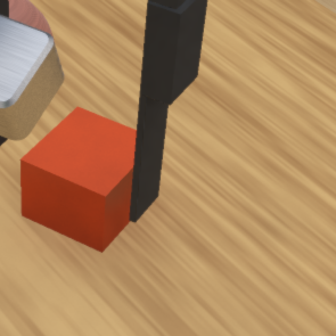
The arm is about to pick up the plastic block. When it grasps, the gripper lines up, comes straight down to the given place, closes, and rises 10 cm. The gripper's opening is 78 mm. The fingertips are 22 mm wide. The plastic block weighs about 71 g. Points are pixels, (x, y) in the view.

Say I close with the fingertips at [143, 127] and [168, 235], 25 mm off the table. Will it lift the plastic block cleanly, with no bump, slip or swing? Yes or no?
No
